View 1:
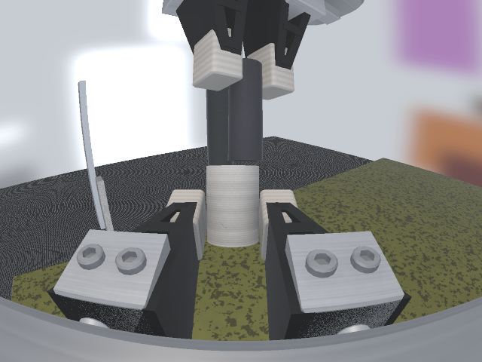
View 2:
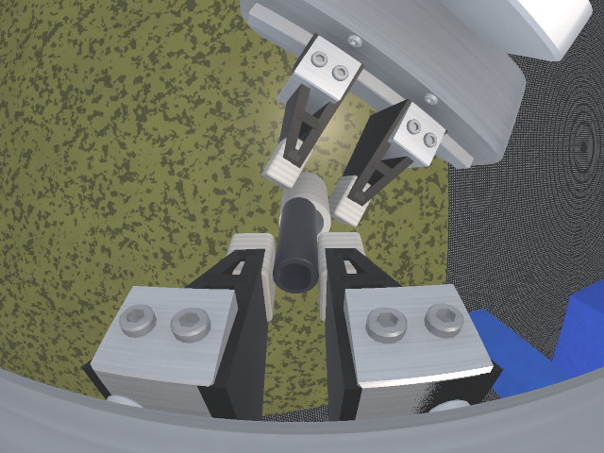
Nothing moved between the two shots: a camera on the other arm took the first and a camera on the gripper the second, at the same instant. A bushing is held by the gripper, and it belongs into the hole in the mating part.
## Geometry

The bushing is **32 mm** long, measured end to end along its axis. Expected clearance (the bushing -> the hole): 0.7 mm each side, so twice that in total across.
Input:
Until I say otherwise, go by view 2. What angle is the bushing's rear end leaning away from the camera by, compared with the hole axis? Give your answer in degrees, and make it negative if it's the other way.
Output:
0
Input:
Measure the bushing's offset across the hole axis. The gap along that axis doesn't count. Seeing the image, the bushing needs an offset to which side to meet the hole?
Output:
The right
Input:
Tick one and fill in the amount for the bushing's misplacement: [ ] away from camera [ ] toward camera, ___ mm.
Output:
Toward camera, 4.5 mm
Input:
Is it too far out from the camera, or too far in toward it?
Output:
Too far in toward the camera, 4.5 mm.
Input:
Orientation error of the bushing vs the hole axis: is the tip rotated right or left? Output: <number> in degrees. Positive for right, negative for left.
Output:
0
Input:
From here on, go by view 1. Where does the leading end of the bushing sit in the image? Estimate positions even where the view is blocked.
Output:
(245, 160)
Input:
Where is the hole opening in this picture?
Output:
(232, 166)
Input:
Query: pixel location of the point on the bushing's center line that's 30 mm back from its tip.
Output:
(245, 68)
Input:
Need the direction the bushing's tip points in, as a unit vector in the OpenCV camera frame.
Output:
[-0.01, 1.00, 0.03]
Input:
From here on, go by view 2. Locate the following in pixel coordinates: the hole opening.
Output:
(304, 223)
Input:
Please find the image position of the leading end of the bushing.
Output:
(299, 212)
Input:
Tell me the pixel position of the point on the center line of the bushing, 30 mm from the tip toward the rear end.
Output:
(295, 273)
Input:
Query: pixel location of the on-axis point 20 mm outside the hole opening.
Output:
(304, 259)
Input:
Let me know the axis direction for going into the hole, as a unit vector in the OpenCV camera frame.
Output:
[0.01, -0.50, 0.87]
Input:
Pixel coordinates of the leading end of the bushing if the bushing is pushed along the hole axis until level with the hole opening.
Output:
(299, 210)
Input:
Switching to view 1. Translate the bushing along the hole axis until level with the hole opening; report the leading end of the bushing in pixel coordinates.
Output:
(245, 165)
